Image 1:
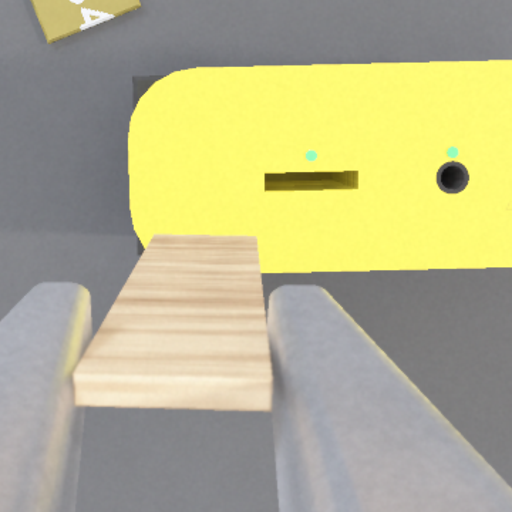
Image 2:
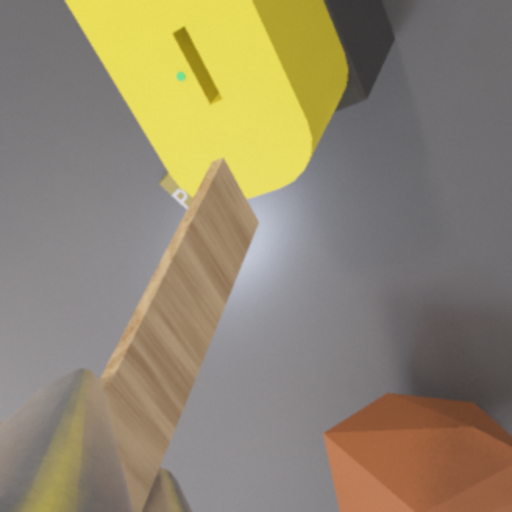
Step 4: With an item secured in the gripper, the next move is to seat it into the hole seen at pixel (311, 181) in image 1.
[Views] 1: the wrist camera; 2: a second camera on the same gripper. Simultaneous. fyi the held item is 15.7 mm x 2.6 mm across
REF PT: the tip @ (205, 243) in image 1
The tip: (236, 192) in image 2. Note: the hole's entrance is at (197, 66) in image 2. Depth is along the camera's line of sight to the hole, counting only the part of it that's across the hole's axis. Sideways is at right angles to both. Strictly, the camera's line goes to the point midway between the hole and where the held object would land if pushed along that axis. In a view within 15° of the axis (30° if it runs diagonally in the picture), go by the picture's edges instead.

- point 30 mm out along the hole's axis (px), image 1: (338, 192)
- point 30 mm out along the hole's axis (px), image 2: (137, 141)
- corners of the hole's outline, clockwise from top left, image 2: (171, 33), (184, 25), (222, 99), (210, 105)
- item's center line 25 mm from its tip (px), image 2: (197, 278)
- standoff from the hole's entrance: 22 mm
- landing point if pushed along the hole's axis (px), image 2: (271, 134)
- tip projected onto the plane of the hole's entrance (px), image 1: (202, 228)

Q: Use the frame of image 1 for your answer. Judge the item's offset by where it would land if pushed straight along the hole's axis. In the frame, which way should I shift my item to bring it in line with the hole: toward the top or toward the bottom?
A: top

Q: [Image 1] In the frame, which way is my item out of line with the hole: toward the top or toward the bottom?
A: bottom

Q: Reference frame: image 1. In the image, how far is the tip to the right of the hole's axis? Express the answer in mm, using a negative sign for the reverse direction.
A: -19

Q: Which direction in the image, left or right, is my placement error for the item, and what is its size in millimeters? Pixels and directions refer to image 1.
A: Left, 19 mm

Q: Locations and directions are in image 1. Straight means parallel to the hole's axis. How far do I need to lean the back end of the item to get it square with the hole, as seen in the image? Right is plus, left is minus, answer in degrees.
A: 3.4°

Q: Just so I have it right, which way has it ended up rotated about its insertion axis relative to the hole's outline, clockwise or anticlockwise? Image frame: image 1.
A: Clockwise

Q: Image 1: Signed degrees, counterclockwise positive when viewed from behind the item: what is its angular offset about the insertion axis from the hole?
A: -2.1

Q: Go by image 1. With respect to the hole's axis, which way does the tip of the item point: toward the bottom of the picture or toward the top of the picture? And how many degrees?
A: up, 2.3°

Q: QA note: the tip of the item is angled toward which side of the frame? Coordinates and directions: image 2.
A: Left

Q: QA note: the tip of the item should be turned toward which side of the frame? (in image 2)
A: Right
